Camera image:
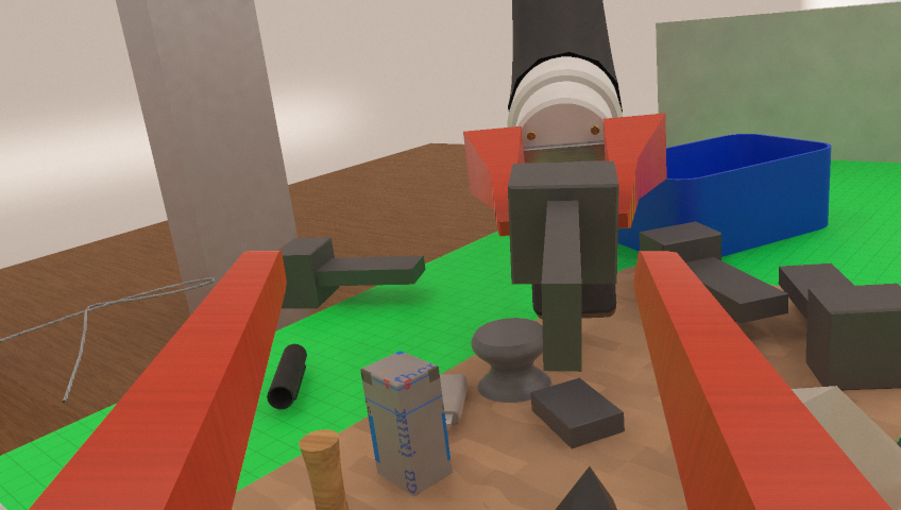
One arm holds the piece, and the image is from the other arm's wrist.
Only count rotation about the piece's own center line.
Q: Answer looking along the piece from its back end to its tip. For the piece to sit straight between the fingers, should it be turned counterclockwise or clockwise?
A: clockwise
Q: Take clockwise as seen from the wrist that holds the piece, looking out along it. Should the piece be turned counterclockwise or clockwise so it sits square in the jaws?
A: clockwise
